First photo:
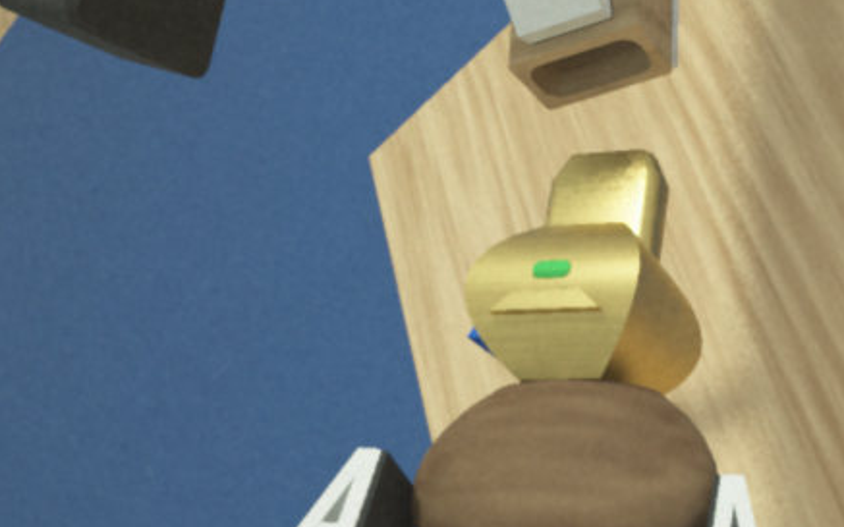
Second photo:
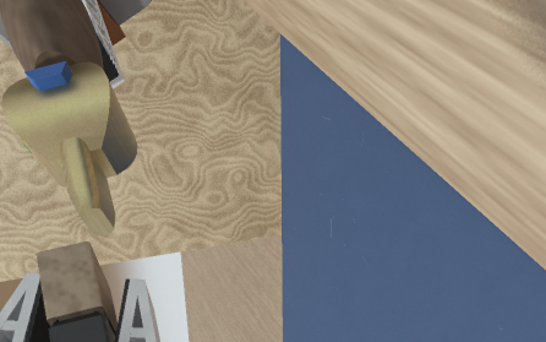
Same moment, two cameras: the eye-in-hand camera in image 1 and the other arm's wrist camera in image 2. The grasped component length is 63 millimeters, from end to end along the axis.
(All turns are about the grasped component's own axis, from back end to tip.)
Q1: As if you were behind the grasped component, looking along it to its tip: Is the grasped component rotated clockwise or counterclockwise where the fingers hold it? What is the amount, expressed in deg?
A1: 14° counterclockwise

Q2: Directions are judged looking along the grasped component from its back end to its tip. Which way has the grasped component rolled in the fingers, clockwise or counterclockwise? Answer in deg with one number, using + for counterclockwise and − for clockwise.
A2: 14

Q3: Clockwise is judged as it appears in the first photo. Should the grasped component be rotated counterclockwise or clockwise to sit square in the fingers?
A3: clockwise

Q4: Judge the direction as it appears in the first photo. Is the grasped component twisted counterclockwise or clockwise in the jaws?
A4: counterclockwise
